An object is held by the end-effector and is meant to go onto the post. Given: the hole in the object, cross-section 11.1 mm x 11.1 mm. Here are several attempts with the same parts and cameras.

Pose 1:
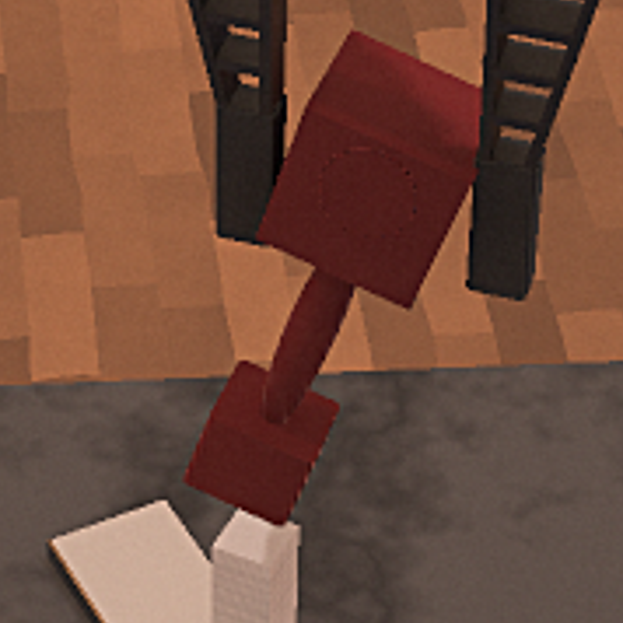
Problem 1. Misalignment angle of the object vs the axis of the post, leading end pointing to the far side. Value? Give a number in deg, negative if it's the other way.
-4
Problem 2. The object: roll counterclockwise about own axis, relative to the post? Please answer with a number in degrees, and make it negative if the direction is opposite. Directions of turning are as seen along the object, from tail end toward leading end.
9
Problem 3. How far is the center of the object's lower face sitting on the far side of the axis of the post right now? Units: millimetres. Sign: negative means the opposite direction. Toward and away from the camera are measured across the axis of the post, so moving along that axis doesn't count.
0.3
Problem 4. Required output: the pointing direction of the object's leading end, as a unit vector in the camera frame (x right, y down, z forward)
[-0.35, 0.78, 0.52]
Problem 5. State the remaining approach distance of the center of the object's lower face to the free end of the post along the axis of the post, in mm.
13.4 mm

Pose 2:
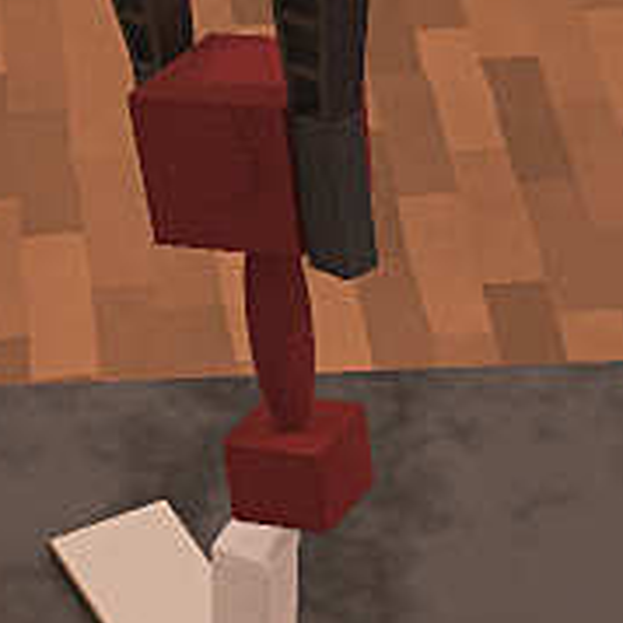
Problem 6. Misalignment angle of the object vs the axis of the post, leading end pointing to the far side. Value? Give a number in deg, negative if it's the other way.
-16
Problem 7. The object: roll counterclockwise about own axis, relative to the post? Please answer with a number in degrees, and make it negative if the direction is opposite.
0
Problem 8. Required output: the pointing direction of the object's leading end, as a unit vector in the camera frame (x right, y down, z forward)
[0.11, 0.92, 0.38]
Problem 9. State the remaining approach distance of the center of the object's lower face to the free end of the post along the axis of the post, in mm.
8.2 mm

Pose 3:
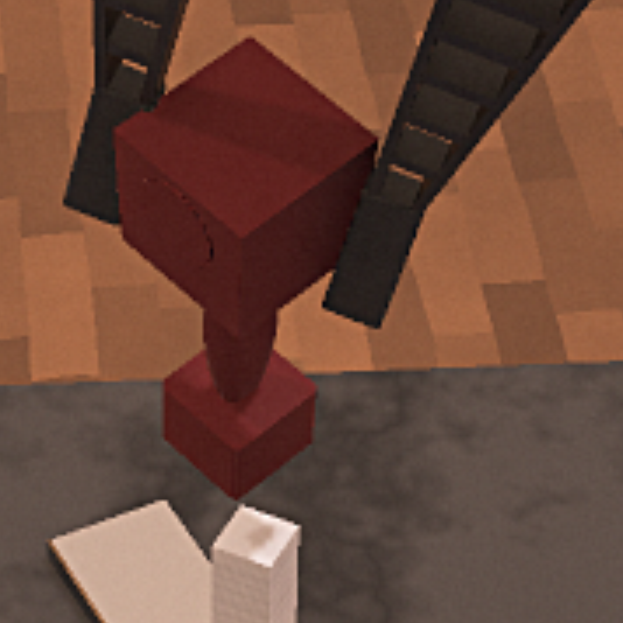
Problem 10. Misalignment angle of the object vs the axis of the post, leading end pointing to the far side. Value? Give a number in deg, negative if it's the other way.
12
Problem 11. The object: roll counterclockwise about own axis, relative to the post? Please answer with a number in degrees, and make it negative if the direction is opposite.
-20
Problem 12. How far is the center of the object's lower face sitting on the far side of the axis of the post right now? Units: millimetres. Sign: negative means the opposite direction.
3.7
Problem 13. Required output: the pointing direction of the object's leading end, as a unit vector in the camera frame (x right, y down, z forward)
[-0.05, 0.64, 0.77]
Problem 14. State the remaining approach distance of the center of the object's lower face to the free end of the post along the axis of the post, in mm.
18.7 mm

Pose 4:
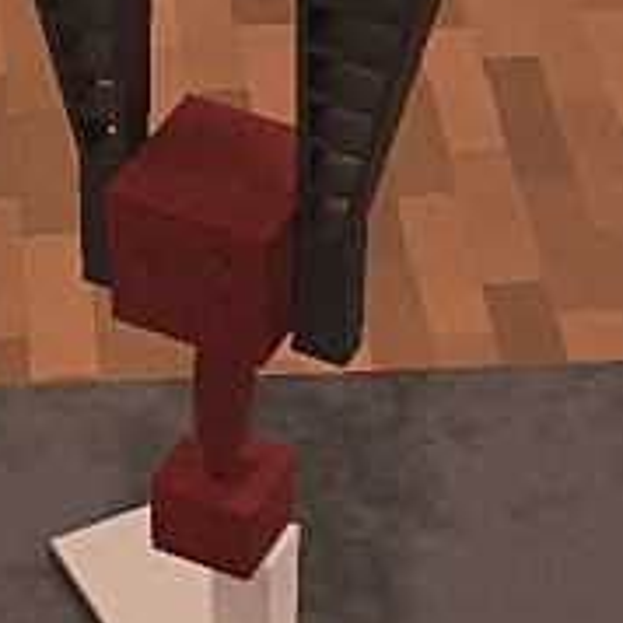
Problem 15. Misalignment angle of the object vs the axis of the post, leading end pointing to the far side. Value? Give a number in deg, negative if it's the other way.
0
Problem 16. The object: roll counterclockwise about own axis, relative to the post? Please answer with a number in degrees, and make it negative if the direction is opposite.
0
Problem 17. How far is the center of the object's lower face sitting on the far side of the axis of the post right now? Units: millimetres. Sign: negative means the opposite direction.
-0.5
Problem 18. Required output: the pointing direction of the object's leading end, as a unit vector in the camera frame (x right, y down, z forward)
[-0.04, 0.79, 0.62]
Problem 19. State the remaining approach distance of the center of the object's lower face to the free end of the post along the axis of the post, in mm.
1.7 mm

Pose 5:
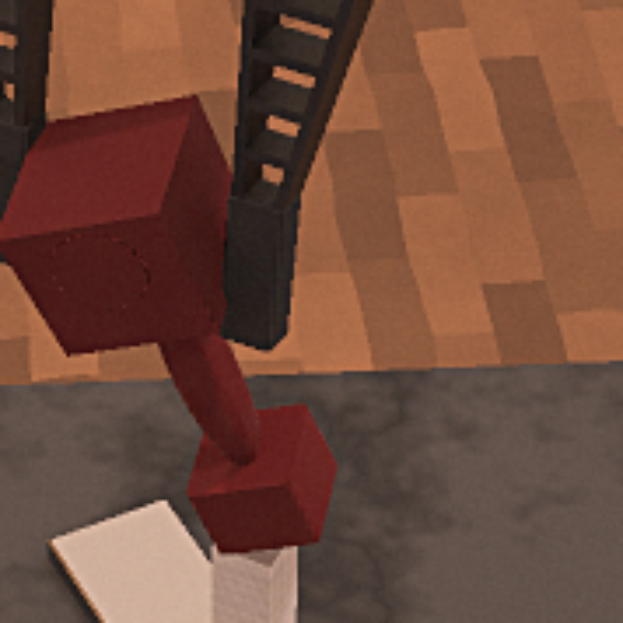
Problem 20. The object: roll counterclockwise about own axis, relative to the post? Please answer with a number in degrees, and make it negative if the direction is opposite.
15
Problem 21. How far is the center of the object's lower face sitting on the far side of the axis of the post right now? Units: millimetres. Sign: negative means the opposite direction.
0.2
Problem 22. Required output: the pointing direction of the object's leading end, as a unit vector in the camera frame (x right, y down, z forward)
[0.34, 0.74, 0.58]
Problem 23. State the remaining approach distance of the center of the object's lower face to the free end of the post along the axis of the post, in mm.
5.8 mm

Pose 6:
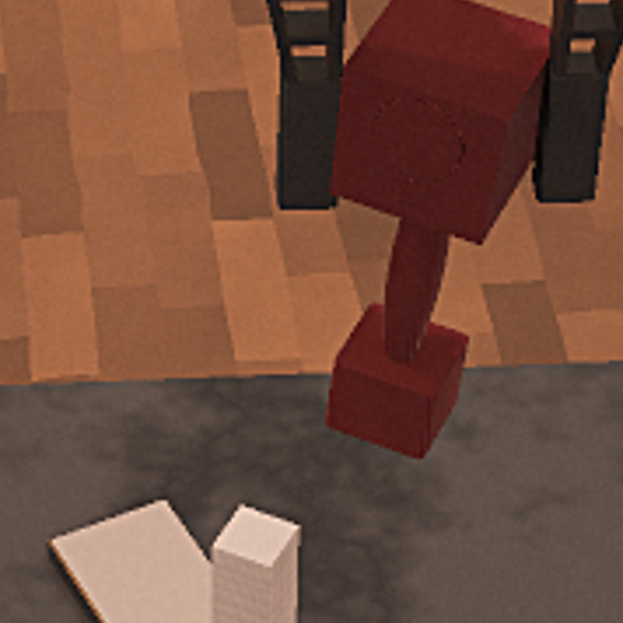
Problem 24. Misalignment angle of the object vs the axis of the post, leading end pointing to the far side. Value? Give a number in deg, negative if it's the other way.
-1
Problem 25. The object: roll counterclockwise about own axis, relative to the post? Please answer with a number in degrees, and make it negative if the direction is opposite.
4
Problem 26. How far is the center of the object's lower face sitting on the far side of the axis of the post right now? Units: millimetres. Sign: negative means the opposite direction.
23.0
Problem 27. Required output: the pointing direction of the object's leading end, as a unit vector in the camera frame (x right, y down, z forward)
[-0.13, 0.79, 0.60]
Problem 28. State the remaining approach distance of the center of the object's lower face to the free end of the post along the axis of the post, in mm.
7.5 mm

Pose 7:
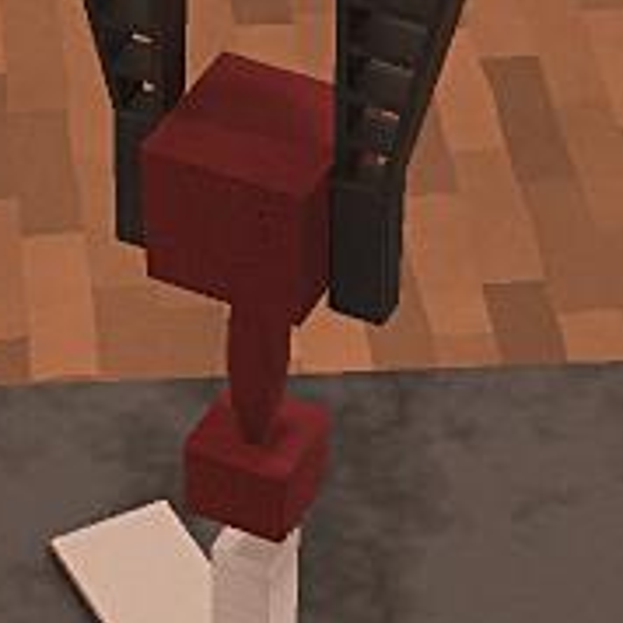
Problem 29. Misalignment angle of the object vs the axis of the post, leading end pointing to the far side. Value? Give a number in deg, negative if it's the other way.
0
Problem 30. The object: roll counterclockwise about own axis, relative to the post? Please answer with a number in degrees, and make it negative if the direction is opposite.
0
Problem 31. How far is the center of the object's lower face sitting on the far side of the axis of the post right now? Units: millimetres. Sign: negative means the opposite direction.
0.0
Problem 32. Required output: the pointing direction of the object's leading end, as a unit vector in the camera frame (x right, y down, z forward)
[-0.04, 0.79, 0.62]
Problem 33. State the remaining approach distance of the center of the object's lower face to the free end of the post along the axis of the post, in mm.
9.7 mm

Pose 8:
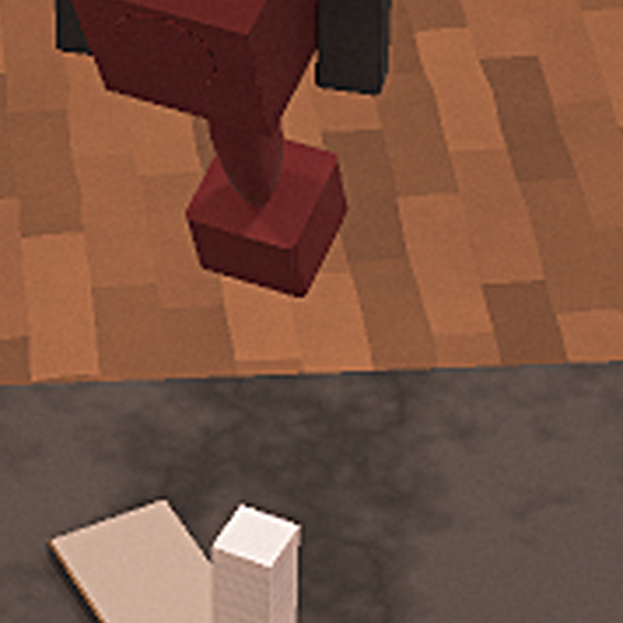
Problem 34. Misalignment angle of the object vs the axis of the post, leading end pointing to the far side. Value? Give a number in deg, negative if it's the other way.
18
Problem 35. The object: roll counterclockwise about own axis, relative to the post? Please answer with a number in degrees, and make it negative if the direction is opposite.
1
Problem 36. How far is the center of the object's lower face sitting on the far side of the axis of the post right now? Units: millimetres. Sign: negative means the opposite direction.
4.3
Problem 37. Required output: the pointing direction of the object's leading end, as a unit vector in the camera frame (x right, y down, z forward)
[0.10, 0.56, 0.82]
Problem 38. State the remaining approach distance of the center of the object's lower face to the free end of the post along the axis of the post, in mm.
60.6 mm
